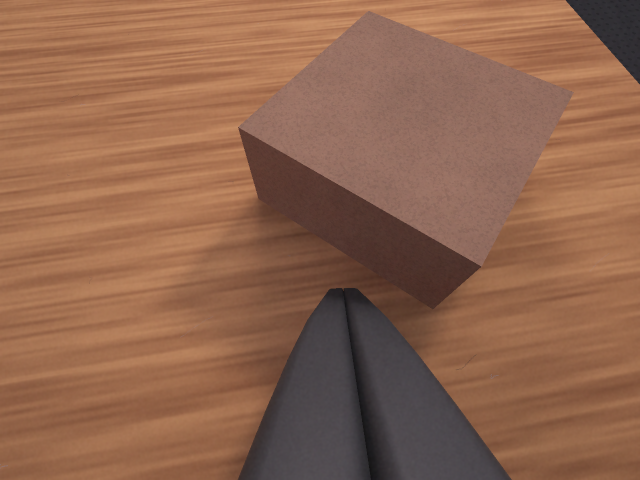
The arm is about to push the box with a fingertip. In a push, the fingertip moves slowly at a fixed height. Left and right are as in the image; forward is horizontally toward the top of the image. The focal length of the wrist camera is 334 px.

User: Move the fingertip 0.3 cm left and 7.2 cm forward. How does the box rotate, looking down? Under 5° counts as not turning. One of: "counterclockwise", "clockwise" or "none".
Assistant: clockwise

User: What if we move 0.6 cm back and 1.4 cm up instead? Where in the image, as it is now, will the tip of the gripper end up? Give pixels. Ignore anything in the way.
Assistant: (346, 301)
